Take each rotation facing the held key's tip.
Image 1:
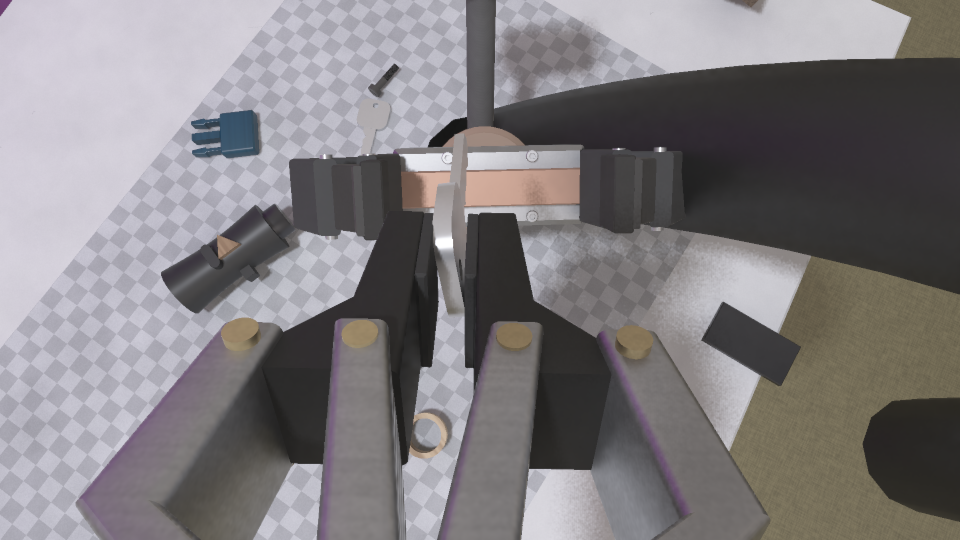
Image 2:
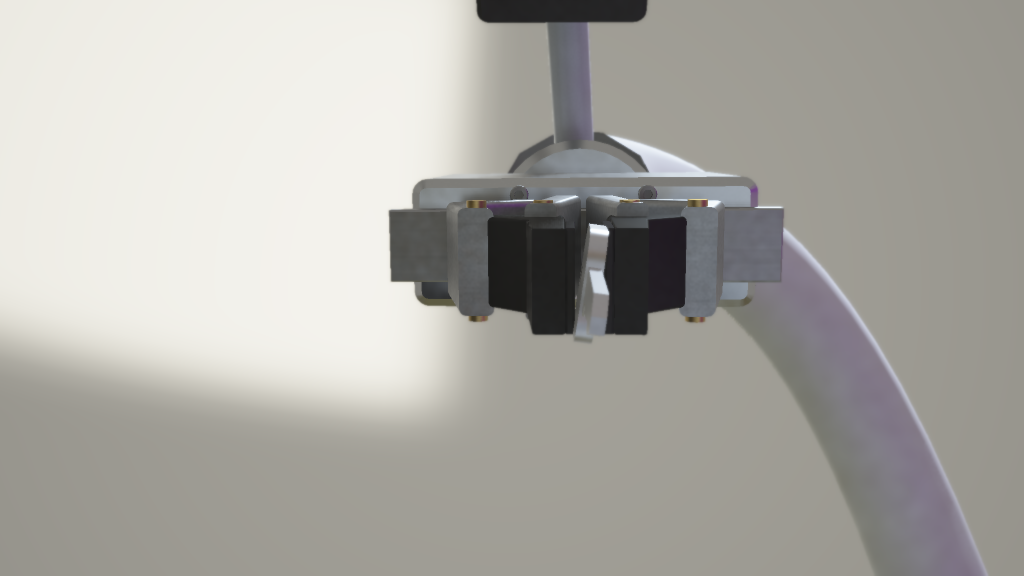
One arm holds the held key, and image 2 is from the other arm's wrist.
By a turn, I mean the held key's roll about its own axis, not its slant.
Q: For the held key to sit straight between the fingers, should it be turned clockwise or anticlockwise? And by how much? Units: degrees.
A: anticlockwise, 8 degrees
